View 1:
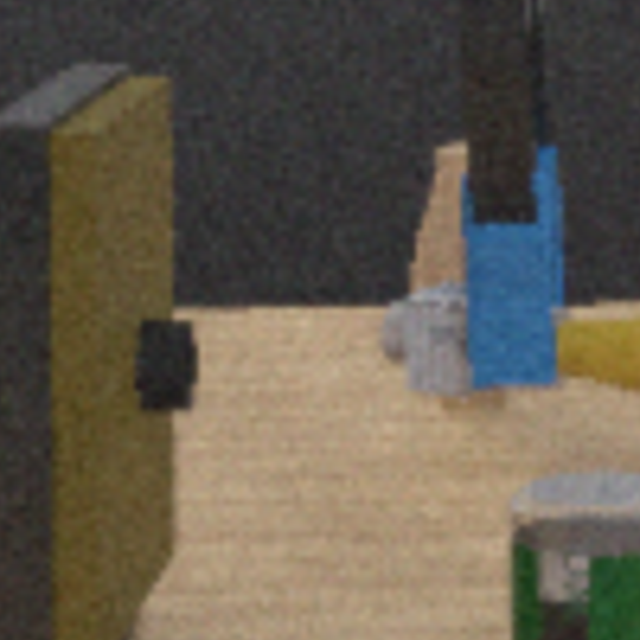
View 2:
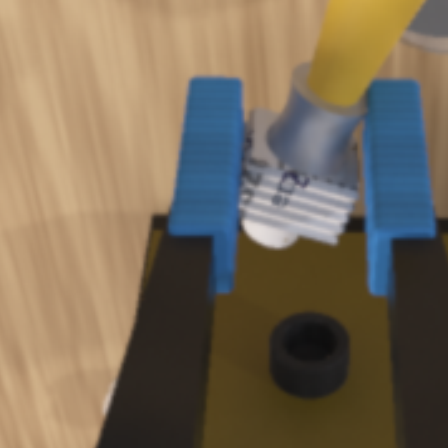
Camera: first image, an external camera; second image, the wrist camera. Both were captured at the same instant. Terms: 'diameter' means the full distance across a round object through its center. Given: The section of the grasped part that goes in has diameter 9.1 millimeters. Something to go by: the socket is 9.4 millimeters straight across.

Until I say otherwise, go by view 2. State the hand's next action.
Tilt the grasped part's rear end 19.3 deg to the left, pivoting on its leading end. Shift the grasped part 6.7 mm to the right and 3.9 mm away from the viewer. Then slide it straight in.
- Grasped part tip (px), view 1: (392, 333)
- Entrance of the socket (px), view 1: (191, 366)
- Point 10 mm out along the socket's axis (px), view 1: (257, 366)
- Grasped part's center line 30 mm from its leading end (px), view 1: (575, 349)
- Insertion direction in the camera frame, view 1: [-1.00, 0.00, 0.04]
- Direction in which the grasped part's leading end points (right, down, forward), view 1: [-0.93, -0.03, 0.37]
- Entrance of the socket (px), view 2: (309, 339)
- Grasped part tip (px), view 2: (269, 227)
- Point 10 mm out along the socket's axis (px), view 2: (310, 299)
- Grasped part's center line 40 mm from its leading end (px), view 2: (365, 17)
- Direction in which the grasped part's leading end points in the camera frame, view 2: [-0.34, 0.75, 0.57]
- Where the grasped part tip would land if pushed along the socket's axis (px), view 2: (270, 356)
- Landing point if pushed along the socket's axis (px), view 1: (197, 332)

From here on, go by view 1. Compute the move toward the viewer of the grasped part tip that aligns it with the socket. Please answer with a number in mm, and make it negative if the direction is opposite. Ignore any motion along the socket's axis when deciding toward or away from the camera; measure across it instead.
5.8
